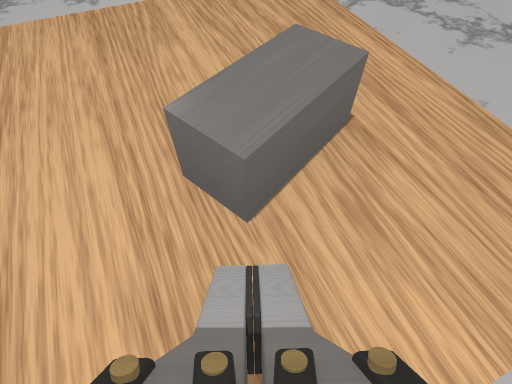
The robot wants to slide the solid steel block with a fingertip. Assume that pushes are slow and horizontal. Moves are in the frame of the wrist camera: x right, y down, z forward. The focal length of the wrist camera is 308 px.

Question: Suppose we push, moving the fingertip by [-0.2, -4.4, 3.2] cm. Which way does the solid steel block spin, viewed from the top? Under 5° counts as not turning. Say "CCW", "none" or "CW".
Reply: CW

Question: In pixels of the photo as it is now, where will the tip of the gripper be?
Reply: [247, 156]

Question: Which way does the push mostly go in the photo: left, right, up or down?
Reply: up

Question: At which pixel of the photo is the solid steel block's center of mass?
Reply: [273, 115]

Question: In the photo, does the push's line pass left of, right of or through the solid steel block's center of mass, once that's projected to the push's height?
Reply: Left of it
